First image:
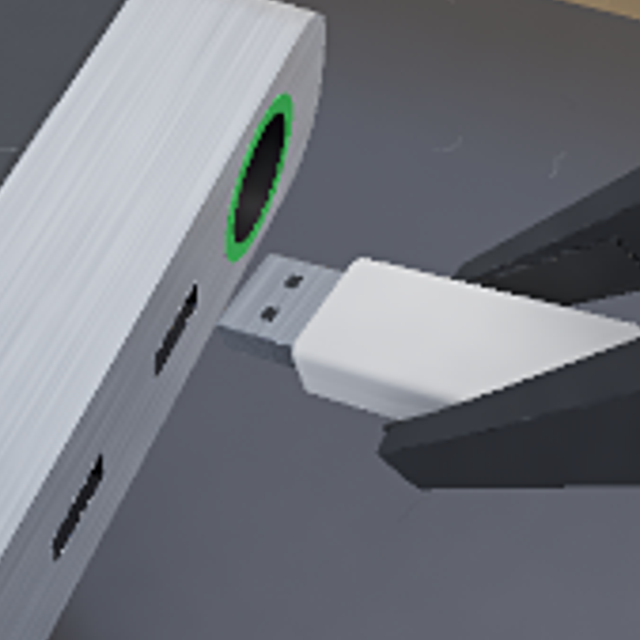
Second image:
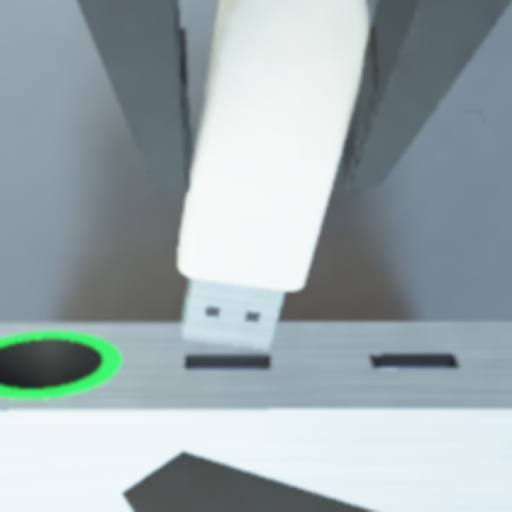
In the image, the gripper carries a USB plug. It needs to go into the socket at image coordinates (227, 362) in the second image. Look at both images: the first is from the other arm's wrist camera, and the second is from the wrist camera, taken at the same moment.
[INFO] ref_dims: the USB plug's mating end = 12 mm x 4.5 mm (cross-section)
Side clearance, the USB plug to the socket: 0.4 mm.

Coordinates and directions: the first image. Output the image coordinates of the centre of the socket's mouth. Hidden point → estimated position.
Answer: (175, 330)

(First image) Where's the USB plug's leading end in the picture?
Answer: (247, 300)

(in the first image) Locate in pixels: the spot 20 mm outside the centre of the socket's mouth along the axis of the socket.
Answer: (325, 384)

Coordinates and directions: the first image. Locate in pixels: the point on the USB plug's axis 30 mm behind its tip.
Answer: (472, 362)

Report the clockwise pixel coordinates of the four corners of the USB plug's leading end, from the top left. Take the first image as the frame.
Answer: (268, 251), (278, 278), (225, 349), (214, 323)

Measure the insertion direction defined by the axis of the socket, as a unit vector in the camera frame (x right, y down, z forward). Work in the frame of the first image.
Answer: [-0.91, -0.33, 0.24]

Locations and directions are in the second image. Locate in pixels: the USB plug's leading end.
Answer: (225, 334)

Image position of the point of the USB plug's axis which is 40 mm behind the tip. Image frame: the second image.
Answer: (285, 64)

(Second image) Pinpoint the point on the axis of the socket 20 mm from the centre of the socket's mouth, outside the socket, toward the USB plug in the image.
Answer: (226, 230)

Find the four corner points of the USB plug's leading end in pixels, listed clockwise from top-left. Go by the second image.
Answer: (182, 317), (268, 328), (269, 351), (181, 340)

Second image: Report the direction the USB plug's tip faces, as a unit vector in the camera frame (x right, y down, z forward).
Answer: [-0.17, 0.61, 0.78]

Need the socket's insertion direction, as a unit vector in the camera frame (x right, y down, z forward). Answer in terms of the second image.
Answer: [0.00, 0.84, 0.54]

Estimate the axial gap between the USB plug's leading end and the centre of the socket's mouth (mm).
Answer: 9.2 mm

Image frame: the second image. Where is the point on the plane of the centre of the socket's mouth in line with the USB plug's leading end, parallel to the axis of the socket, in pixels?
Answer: (226, 395)

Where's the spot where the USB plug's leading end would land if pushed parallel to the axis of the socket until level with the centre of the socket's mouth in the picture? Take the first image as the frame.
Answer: (175, 275)

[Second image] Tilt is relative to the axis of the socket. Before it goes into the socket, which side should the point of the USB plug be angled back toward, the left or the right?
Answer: It should be angled back toward the right.

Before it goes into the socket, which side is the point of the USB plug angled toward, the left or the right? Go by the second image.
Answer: It's angled toward the left.

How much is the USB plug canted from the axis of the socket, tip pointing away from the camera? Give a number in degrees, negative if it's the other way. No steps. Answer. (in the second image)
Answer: +20

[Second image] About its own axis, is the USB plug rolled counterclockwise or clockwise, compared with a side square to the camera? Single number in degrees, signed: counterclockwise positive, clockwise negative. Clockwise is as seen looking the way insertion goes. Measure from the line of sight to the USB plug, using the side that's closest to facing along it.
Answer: +8

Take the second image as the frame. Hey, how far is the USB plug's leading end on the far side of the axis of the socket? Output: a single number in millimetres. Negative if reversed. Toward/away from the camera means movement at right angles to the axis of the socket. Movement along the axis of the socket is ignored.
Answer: -10.9

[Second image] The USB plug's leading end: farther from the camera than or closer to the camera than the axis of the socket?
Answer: Closer

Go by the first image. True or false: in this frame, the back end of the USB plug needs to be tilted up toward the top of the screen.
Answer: False
